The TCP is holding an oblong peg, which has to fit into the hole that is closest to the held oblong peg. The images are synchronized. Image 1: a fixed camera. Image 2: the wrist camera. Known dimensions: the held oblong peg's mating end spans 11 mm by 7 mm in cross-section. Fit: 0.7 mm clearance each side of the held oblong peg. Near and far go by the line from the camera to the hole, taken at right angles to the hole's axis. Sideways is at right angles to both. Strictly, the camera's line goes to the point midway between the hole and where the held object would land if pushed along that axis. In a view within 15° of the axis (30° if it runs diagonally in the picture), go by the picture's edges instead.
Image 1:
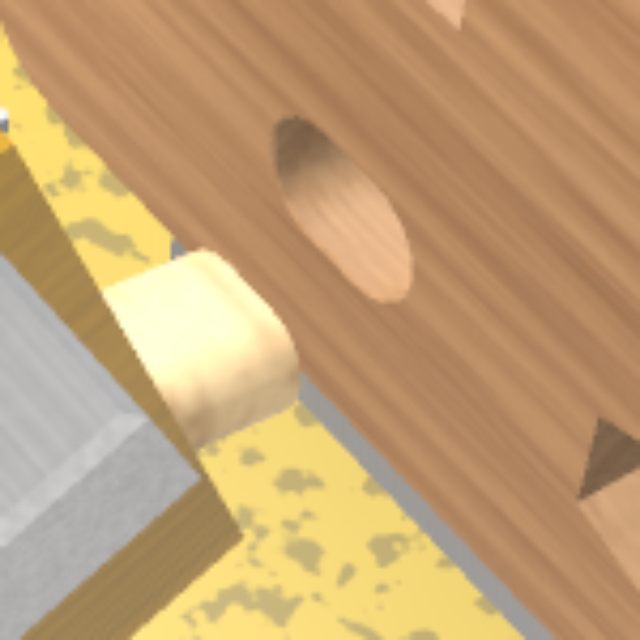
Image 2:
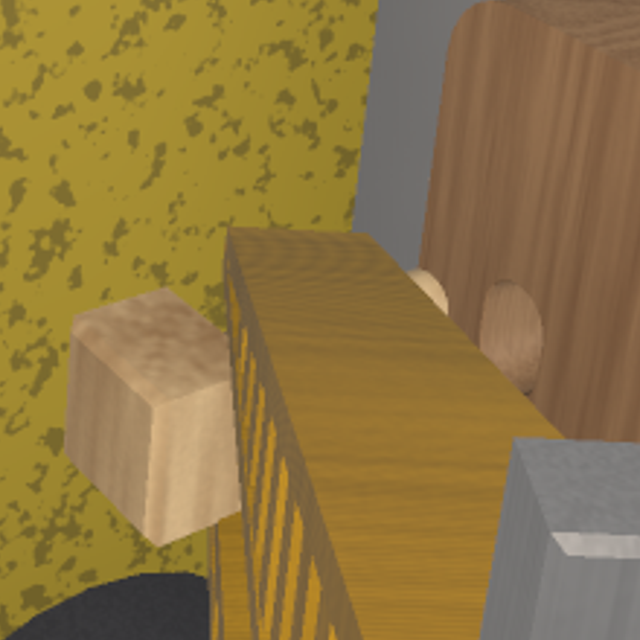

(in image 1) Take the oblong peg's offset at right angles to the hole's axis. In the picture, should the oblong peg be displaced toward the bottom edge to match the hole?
No
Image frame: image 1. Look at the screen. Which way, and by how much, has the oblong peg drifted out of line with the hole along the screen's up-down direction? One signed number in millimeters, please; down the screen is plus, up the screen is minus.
+3.5 mm
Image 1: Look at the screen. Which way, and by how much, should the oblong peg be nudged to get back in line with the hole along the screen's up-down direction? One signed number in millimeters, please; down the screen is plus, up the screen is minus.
-3.5 mm
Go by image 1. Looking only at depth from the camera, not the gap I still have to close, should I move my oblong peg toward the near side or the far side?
Toward the near side.
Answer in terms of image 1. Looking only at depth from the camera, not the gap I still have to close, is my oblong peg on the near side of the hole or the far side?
It's on the far side.
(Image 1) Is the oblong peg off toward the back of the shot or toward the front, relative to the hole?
Toward the back
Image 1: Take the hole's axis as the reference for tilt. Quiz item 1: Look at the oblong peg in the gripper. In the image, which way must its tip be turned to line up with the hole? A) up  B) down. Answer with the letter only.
A
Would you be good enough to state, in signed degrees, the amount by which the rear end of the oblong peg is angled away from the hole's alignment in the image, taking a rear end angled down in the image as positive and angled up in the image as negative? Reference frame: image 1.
-4°
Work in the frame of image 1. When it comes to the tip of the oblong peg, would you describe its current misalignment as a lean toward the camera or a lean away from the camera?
Away
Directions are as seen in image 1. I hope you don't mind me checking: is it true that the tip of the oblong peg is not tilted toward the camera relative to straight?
Yes
